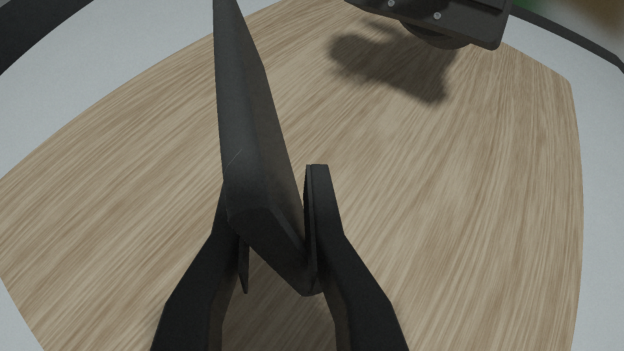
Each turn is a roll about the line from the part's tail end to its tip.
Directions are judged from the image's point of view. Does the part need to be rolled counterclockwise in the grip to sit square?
No
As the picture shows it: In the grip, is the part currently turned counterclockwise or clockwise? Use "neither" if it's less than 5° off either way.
Counterclockwise
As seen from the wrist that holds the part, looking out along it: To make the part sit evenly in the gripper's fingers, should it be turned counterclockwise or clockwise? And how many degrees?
Clockwise, 18°
